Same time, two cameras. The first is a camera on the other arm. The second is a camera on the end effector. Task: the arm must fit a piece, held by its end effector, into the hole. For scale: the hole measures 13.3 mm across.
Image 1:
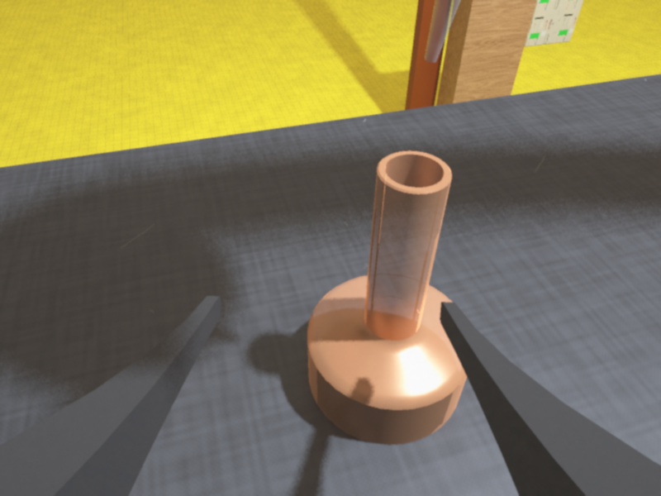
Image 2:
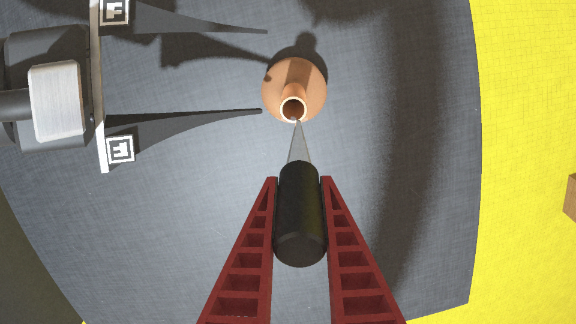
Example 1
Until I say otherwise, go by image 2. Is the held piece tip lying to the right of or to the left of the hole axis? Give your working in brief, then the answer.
Tip at [298, 121], hole at [293, 109]
Gap along the axis ≈ 24.2 mm
Pushed straight in, it lands at [297, 110]
Its miss has a component of 4.5 px to the right
Scale that way ≈ 1.68 px/mm
Offset = 4.5 / 1.68 = 2.7 mm
So: right
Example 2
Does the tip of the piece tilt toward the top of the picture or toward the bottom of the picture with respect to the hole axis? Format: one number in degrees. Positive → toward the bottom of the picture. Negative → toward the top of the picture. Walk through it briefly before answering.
Tip at [298, 121]
50 mm back along its center line: [299, 173]
If it were straight, that would be at [299, 157]
The difference has a component of 16.9 px toward the bottom of the picture
At about 2.4 px/mm, that's 16.9 / 2.4 = 7.0 mm
Its back end leans asin(7.0 / 50) = 8° that way, so its tip points toward the top of the picture
So: -8
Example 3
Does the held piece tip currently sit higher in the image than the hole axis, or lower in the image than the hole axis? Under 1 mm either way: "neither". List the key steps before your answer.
Tip at [298, 121], hole at [293, 109]
Gap along the axis ≈ 24.2 mm
Pushed straight in, it lands at [297, 110]
Its miss has a component of 1.0 px toward the bottom of the picture
Scale that way ≈ 1.63 px/mm
Offset = 1.0 / 1.63 = 0.6 mm
So: neither
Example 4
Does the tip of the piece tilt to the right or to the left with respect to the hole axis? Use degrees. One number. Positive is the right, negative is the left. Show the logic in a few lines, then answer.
Tip at [298, 121]
50 mm back along its center line: [299, 173]
If it were straight, that would be at [299, 157]
The difference has a component of 0.3 px to the right
At about 2.61 px/mm, that's 0.3 / 2.61 = 0.1 mm
Its back end leans asin(0.1 / 50) = 0° that way
So: 0
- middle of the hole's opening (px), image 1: [414, 170]
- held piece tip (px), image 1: [430, 59]
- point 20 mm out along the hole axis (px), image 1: [427, 86]
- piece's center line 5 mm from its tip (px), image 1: [437, 34]
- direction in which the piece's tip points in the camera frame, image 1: [-0.15, 0.73, 0.67]
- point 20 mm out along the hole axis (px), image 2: [293, 118]
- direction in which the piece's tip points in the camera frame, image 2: [0.02, -0.51, 0.86]
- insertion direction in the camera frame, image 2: [0.02, -0.38, 0.92]
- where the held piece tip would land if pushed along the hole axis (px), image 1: [414, 163]
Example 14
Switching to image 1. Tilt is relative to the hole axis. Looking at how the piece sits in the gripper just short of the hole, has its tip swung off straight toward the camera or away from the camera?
Its tip has swung 2° toward the camera.
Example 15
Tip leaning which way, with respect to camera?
Toward the camera.
